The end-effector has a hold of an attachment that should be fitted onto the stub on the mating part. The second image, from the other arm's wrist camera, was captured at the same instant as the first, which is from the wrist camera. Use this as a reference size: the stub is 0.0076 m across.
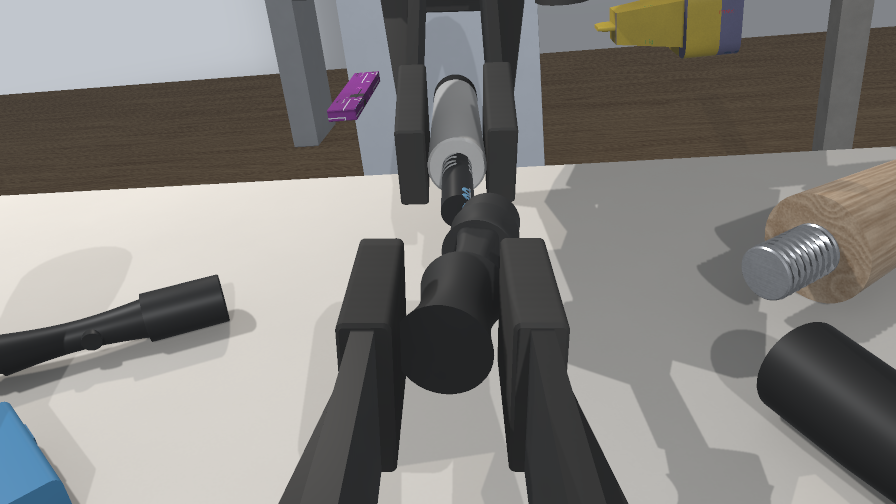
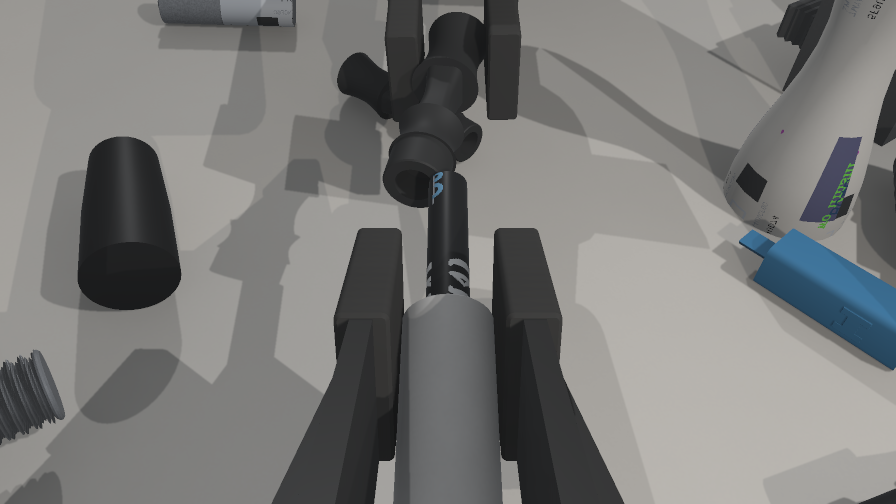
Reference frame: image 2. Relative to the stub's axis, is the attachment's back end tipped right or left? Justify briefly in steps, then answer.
Leading end at [414, 185]
50 mm back along its center line: [456, 49]
If it were straight, that would be at [420, 46]
The difference has a component of 36.3 px right
At about 4.05 px/mm, that's 36.3 / 4.05 = 9.0 mm
Its back end leans asin(9.0 / 50) = 10° that way, so its leading end points left
So: Right

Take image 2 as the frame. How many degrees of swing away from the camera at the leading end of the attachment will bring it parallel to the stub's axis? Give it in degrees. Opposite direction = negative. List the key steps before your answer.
Leading end at [414, 185]
50 mm back along its center line: [456, 49]
If it were straight, that would be at [420, 46]
The difference has a component of 0.2 px away from the camera
At about 3.53 px/mm, that's 0.2 / 3.53 = 0.1 mm
Its back end leans asin(0.1 / 50) = 0° that way
So: 0

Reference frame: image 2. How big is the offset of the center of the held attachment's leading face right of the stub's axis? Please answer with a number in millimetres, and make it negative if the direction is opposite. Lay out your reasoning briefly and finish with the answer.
Leading end at [414, 185], stub at [448, 185]
Gap along the axis ≈ 1.9 mm
Pushed straight on, it lands at [413, 191]
Its miss has a component of 33.9 px left
Scale that way ≈ 5.01 px/mm
Offset = 33.9 / 5.01 = 6.8 mm
So: -6.8

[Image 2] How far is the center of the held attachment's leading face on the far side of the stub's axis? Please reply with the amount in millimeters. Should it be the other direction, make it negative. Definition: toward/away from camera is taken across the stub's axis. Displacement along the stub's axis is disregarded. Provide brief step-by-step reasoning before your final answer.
Image 2: leading end at [414, 185], stub at [448, 185]
Image 1: leading end at [489, 221], stub at [458, 211]
Let g be the gap along the axis, d the offset away from image 2's camera, and s the offset to the right in image 2
s ≈ -6.8 mm
In image 2 it looks 0.0 mm out along the axis: 0.68 g - 0.73 d - 0.02 s = 0.0
In image 1 it looks 2.3 mm out along the axis: 0.35 g + 0.94 d + 0.03 s = 2.3
Solving: g = 1.9 mm, d = 2.0 mm
So: 2.0

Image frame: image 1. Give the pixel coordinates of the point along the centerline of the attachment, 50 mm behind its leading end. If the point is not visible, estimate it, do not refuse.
[447, 337]

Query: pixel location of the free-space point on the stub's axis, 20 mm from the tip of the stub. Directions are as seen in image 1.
[459, 247]

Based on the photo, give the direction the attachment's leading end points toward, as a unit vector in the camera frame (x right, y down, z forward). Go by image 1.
[0.18, -0.40, 0.90]

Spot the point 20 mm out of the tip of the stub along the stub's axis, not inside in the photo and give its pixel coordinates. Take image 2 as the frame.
[448, 121]

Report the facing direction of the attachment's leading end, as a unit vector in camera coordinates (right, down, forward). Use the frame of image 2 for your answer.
[-0.18, 0.73, -0.66]

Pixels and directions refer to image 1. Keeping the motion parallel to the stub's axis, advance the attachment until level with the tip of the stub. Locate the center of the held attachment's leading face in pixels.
[489, 218]
